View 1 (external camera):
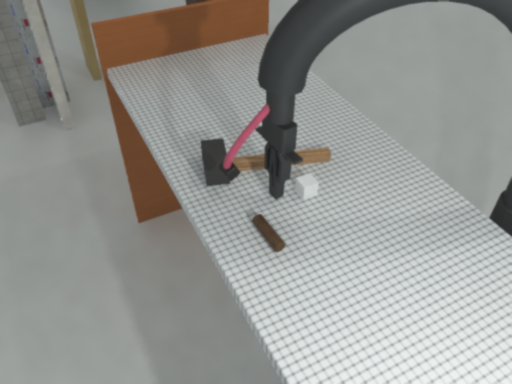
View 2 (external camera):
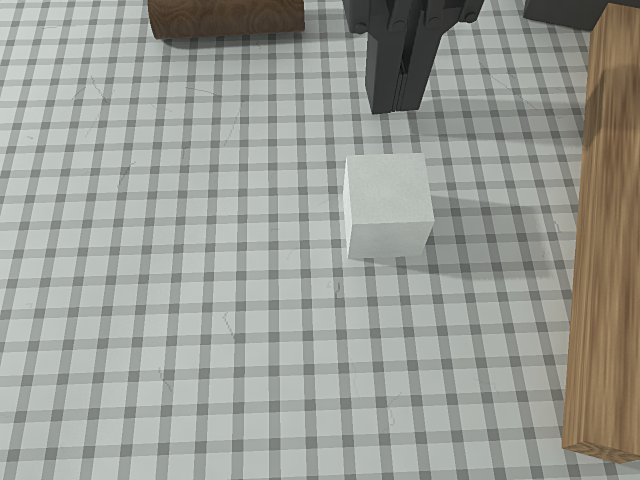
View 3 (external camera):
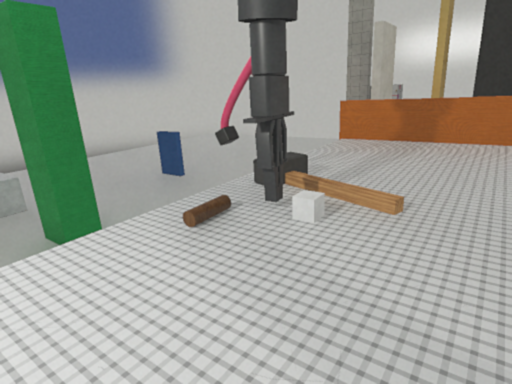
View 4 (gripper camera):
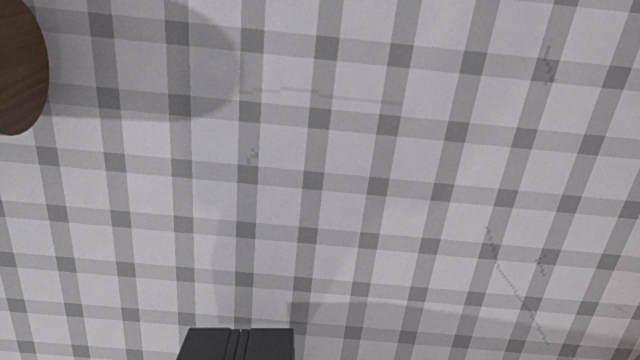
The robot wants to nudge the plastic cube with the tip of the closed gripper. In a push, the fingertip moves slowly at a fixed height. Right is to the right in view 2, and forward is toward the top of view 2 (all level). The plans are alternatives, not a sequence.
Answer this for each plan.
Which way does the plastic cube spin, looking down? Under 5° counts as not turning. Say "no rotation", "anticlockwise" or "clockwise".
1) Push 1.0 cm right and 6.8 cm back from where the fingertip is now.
clockwise
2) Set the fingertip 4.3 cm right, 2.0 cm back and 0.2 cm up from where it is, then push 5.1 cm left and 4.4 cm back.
anticlockwise
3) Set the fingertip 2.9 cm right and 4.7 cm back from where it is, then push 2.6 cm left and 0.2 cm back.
anticlockwise
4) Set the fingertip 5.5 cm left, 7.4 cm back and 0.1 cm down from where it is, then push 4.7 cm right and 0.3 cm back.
anticlockwise
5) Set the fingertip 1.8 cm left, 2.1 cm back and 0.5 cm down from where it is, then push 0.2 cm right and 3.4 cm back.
anticlockwise
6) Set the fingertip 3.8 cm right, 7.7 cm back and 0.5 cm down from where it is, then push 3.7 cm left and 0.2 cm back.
clockwise
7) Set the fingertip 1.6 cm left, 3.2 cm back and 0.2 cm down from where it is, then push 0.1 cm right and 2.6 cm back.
anticlockwise
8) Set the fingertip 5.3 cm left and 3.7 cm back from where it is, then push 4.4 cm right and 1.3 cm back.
clockwise
